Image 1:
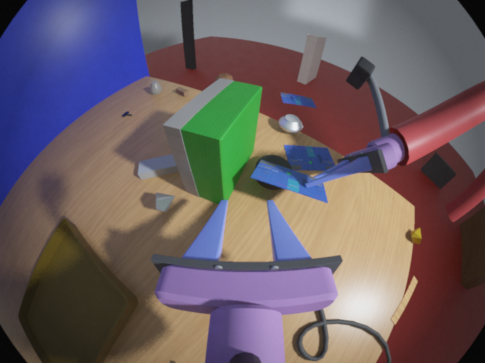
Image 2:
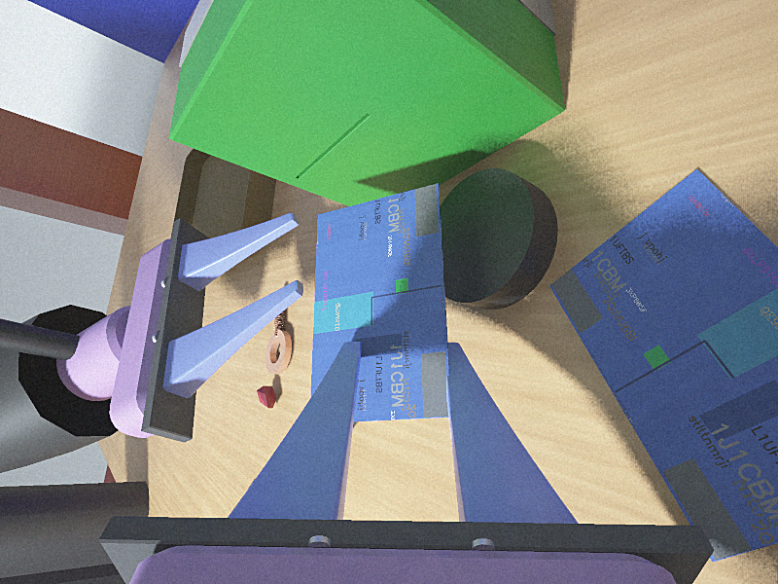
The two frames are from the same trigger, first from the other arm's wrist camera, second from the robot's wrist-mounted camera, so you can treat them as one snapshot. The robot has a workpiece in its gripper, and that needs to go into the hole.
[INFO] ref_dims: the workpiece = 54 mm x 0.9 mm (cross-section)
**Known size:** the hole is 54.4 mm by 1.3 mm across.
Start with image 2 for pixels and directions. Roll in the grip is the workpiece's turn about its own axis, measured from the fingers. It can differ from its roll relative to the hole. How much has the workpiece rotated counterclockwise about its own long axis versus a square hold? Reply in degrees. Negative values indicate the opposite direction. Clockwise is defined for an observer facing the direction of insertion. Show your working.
Across its leading end, its midline runs from (321, 214) to (434, 184)
Square in the fingers, that would run from (311, 201) to (438, 198)
So it's rolled about 24° counterclockwise
Answer: +24

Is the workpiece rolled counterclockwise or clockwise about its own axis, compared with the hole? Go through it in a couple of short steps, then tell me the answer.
Across its leading end, its midline runs from (321, 214) to (434, 184)
Matched to the hole, that would run from (339, 223) to (417, 170)
So it's rolled about 26° clockwise
Answer: Clockwise

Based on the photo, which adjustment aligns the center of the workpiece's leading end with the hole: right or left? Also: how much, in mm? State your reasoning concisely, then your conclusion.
Leading end at (374, 200), hole at (329, 150)
Gap along the axis ≈ 21.1 mm
Pushed straight in, it lands at (375, 155)
Its miss has a component of 46.4 px right
Scale that way ≈ 2.42 px/mm
Offset = 46.4 / 2.42 = 19.2 mm
Answer: Left, 19.2 mm

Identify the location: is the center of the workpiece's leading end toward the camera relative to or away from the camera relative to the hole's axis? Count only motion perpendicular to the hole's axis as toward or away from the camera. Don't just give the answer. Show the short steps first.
Image 2: leading end at (374, 200), hole at (329, 150)
Image 1: leading end at (256, 167), hole at (237, 157)
Let g be the gap along the axis, d the offset away from image 2's camera, and s the offset to the right in image 2
s ≈ 19.1 mm
In image 2 it looks 17.7 mm out along the axis: 0.81 g + 0.58 d - 0.03 s = 17.7
In image 1 it looks 4.3 mm across the axis (down is positive): 0.99 d + 0.12 s = 4.3
Solving: g = 21.1 mm, d = 2.0 mm
Answer: Away

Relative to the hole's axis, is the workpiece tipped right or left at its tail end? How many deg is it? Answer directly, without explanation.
Right, 1°

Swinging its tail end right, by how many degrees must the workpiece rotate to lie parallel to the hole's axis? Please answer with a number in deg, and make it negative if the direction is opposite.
-1
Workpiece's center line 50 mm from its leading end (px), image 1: (297, 180)
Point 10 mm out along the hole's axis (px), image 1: (245, 160)
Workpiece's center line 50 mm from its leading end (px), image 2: (375, 319)
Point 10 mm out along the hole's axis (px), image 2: (328, 171)
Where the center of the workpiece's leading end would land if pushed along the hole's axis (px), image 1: (239, 161)

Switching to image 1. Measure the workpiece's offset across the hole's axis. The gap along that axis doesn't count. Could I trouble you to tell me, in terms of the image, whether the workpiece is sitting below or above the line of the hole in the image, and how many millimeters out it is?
Below, 4.1 mm

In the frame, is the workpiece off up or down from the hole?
down
